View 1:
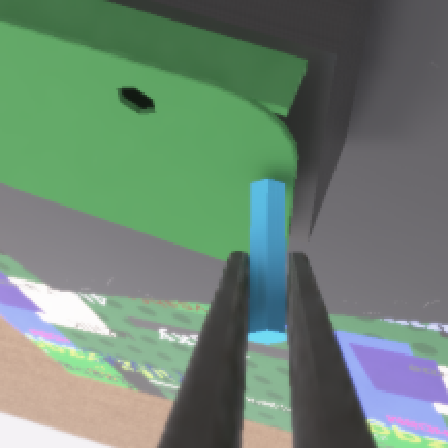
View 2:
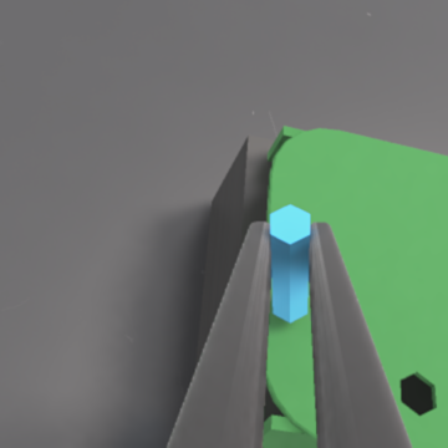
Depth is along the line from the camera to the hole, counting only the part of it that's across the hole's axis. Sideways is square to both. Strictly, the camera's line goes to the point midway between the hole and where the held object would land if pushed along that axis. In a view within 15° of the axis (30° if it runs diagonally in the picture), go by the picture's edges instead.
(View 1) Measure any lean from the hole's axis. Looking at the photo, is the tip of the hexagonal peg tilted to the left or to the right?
To the left.

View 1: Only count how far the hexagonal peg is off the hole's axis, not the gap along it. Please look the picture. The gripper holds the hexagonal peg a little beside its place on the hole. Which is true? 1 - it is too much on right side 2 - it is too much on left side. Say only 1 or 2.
1

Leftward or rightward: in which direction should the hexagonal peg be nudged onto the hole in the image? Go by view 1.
Leftward

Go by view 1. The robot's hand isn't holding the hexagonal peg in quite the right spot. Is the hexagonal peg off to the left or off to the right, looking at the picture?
It's off to the right.

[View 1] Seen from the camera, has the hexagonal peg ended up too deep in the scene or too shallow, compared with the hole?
Too deep
